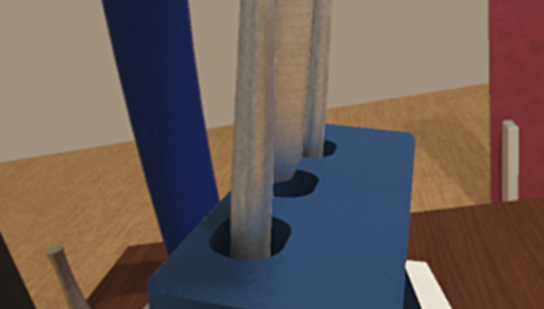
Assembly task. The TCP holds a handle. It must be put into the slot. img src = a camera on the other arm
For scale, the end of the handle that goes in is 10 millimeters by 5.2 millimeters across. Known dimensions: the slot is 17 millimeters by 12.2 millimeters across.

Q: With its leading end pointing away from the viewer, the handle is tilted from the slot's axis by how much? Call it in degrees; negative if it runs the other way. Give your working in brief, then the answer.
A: If it were straight, the handle would be seen about 70° from end-on
It's seen about 70° from end-on
Its rear end leans 70 - 70 = 0°
=> 0

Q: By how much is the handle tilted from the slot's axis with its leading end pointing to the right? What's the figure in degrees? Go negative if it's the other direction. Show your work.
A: Leading end at (277, 179)
20 mm back along its center line: (283, 73)
If it were straight, that would be at (283, 73)
The difference has a component of 0.0 px to the right
At about 5.58 px/mm, that's 0.0 / 5.58 = 0.0 mm
Its rear end leans asin(0.0 / 20) = 0° that way
=> 0

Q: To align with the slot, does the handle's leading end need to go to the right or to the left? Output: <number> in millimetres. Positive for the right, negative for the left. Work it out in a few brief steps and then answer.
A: Leading end at (277, 179), slot at (287, 182)
Gap along the axis ≈ 2.2 mm
Pushed straight in, it lands at (277, 189)
Its miss has a component of 9.7 px to the left
Scale that way ≈ 4.95 px/mm
Offset = 9.7 / 4.95 = 2.0 mm
=> +2.0

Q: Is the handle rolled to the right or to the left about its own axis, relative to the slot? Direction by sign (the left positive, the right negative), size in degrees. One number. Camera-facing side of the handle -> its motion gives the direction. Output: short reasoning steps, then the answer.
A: Across its leading end, its midline runs from (265, 181) to (289, 176)
Matched to the slot, that would run from (273, 184) to (281, 174)
So it's rolled about 41° to the left
=> +41

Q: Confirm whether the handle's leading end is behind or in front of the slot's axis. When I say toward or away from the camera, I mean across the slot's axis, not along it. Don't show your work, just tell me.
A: in front

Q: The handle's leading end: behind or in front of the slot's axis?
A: in front

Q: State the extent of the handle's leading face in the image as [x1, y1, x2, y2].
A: [263, 175, 291, 183]

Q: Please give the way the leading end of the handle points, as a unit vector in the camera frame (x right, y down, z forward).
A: [-0.04, 0.89, 0.46]

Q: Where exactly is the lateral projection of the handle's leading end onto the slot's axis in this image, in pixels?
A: (288, 171)
